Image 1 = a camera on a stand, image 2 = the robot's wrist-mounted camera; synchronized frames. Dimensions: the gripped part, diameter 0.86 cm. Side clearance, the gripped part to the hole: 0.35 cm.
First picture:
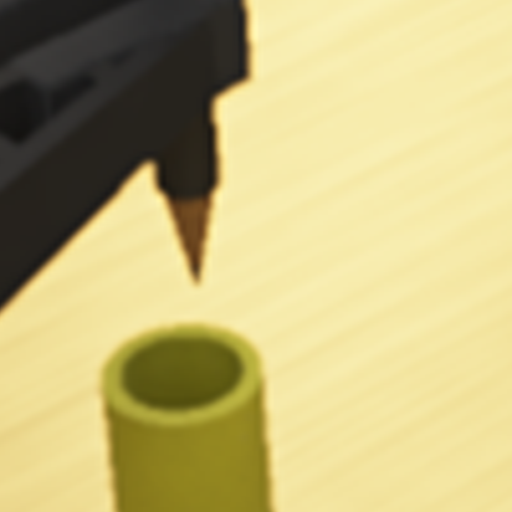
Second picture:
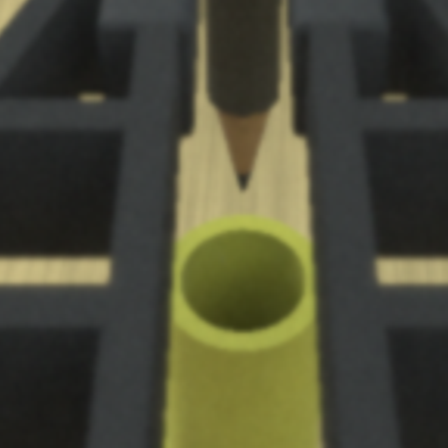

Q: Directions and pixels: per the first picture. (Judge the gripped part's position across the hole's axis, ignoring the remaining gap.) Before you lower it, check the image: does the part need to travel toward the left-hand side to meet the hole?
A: Yes
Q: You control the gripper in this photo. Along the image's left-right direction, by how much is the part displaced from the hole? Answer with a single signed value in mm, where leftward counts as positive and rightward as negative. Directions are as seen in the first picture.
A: -2.8 mm
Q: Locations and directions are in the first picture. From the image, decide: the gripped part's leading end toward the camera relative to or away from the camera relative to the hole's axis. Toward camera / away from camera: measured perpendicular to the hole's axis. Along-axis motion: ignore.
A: away
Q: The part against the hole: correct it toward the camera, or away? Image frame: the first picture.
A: toward the camera
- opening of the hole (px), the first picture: (182, 372)
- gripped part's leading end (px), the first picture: (197, 285)
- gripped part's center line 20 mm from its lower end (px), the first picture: (185, 153)
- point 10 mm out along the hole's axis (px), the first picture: (176, 308)
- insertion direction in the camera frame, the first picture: [-0.02, 0.84, 0.55]
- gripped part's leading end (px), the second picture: (243, 189)
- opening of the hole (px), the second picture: (243, 278)
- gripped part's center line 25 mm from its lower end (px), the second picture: (243, 29)
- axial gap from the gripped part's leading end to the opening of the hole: 11.8 mm
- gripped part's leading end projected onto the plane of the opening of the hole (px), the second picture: (243, 256)
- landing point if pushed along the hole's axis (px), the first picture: (203, 360)
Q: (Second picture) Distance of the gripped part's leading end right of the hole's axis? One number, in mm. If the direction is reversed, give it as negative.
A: 0.0
